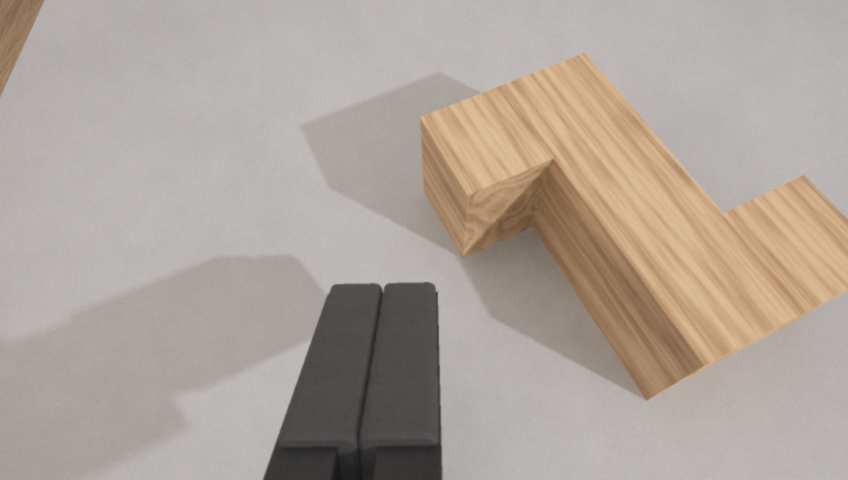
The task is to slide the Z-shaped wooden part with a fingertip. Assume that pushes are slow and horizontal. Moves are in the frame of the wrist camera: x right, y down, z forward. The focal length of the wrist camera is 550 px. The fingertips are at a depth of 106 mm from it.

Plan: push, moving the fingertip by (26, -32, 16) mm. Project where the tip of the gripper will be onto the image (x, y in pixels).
(508, 163)

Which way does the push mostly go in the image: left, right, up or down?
up

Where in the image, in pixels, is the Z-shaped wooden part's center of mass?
(615, 221)

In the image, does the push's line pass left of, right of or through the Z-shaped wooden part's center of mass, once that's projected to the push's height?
Left of it

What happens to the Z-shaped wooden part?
It slides, and turns clockwise by about 20° (seen from above).
